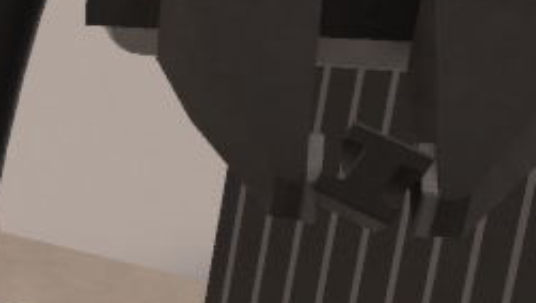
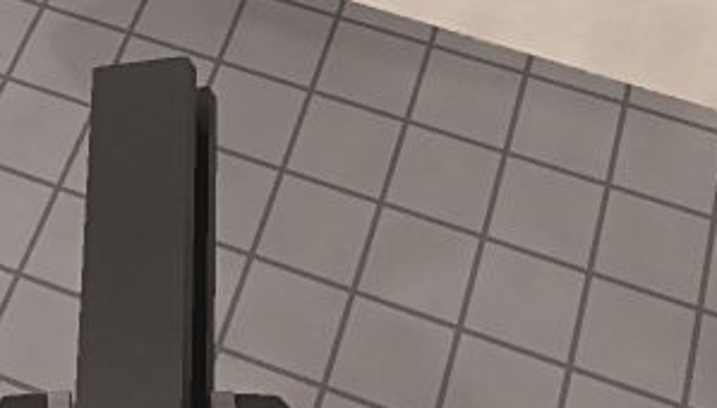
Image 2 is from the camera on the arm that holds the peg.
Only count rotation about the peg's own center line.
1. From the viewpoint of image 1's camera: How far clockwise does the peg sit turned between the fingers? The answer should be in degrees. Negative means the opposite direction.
23
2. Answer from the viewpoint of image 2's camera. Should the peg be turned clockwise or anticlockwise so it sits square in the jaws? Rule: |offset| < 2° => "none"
clockwise
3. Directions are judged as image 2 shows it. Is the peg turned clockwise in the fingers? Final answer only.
no
